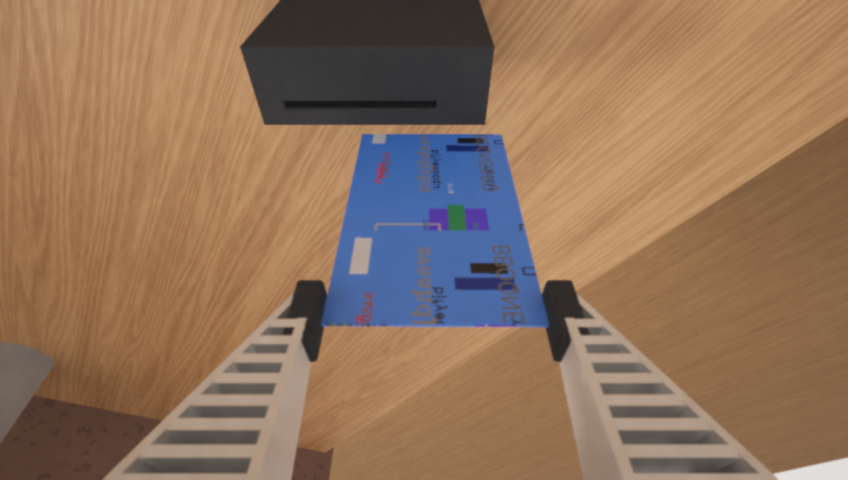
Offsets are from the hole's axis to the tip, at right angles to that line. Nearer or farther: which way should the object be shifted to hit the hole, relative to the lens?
Nearer
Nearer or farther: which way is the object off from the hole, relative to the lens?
Farther
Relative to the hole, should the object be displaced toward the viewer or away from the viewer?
Toward the viewer
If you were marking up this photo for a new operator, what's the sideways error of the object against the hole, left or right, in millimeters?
Right, 27.6 mm
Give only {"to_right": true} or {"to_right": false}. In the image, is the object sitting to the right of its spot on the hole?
{"to_right": true}
